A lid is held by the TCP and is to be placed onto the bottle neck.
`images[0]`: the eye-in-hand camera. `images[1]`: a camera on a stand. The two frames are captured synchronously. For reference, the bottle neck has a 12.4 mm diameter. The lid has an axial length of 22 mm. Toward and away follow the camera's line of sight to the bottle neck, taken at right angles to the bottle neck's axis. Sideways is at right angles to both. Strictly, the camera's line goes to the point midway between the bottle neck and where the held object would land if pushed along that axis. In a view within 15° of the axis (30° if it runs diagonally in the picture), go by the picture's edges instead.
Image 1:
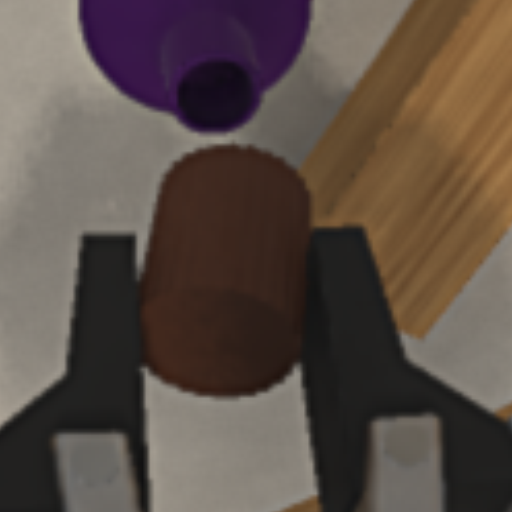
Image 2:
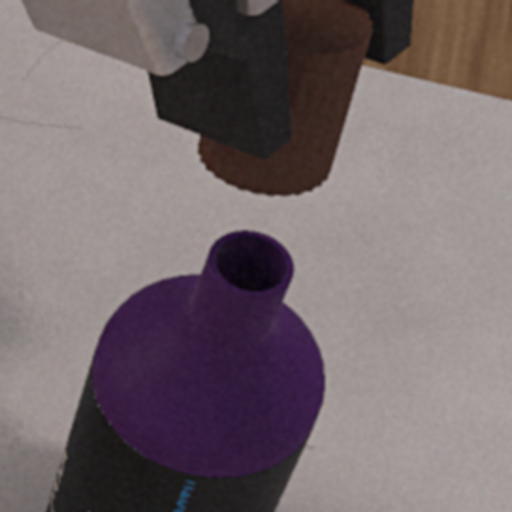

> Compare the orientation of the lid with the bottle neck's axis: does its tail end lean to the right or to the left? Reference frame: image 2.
Left

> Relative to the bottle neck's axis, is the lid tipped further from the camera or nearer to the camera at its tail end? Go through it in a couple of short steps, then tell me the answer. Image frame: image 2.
If it were straight, the lid would be seen about 42° from end-on
It's seen about 58° from end-on
Its tail end leans 58 - 42 = 16° further from the camera, so its leading end points nearer to the camera
So: Further

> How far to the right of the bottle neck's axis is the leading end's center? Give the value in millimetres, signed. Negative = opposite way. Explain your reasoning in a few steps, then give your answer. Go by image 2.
Leading end at (263, 158), bottle neck at (251, 263)
Gap along the axis ≈ 20.1 mm
Pushed straight on, it lands at (230, 249)
Its miss has a component of 24.4 px to the left
Scale that way ≈ 7.11 px/mm
Offset = 24.4 / 7.11 = 3.4 mm
So: -3.4

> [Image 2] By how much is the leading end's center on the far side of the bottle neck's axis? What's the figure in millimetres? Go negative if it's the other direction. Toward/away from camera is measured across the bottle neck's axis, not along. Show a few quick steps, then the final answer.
Image 2: leading end at (263, 158), bottle neck at (251, 263)
Image 1: leading end at (235, 202), bottle neck at (215, 94)
Let g be the gap along the axis, d the offset away from image 2's camera, and s the offset to the right in image 2
s ≈ -3.4 mm
In image 2 it looks 13.9 mm out along the axis: 0.64 g + 0.77 d + 0.01 s = 13.9
In image 1 it looks -0.5 mm across the axis (right is positive): -0.98 d - 0.21 s = -0.5
Solving: g = 20.3 mm, d = 1.2 mm
So: 1.2
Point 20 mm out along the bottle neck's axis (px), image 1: (233, 175)
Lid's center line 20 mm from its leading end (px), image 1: (216, 330)
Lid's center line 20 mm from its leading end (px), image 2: (298, 30)
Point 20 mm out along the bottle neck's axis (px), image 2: (285, 173)
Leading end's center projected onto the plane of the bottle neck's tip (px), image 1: (217, 119)

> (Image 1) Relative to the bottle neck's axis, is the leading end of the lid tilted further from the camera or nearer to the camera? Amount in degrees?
Nearer, 8°

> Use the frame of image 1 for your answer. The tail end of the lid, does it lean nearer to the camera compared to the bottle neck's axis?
No
